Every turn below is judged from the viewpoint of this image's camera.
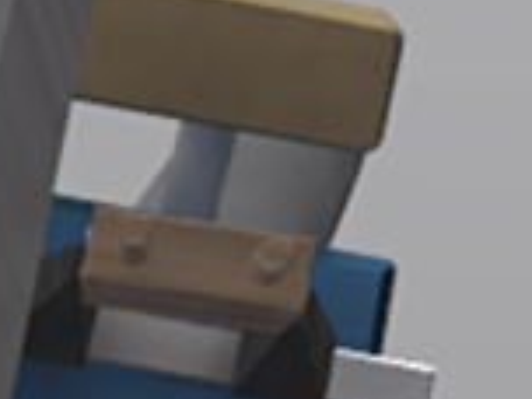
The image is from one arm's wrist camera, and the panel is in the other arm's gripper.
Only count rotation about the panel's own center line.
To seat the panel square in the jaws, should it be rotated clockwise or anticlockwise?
clockwise
